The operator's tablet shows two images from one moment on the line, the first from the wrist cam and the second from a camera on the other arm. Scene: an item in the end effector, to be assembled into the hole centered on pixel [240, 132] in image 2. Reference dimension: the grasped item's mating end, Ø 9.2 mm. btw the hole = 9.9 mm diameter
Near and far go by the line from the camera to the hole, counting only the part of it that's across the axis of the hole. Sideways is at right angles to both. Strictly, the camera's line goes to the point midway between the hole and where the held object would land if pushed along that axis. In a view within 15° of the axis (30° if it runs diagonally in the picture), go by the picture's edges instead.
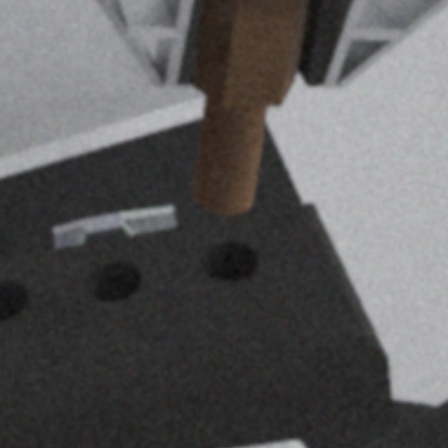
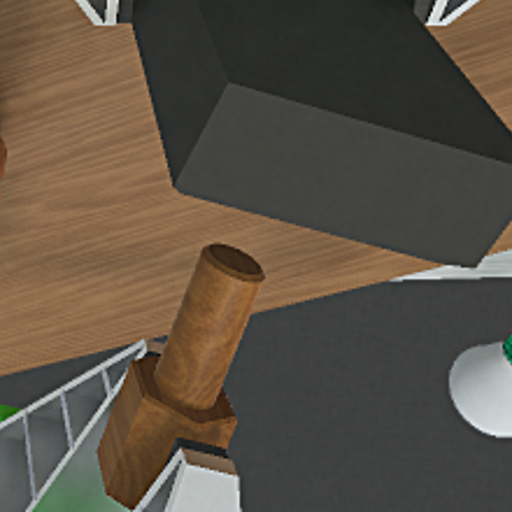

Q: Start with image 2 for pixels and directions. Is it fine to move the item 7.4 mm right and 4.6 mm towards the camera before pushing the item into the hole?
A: No. That move goes the wrong way. Tilt the item's tail end 8° left and 13° away from the camera, pivoting on its leading end. Move the item 7.4 mm left and 4.6 mm towards the camera. Then slide it straight in.
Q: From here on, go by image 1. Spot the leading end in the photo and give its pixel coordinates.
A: [221, 199]
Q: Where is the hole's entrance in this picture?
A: [229, 261]
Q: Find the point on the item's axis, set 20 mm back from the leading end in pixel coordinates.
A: [237, 89]
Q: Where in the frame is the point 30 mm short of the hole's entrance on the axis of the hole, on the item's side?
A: [203, 118]
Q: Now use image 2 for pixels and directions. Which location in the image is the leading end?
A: [234, 258]
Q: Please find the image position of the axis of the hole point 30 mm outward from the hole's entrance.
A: [151, 293]
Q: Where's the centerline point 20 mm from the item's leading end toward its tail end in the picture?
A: [186, 380]
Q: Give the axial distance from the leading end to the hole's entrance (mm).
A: 20.3
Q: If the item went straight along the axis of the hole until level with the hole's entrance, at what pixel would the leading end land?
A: [300, 148]
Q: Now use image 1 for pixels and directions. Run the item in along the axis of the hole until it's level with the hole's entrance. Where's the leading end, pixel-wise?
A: [239, 297]
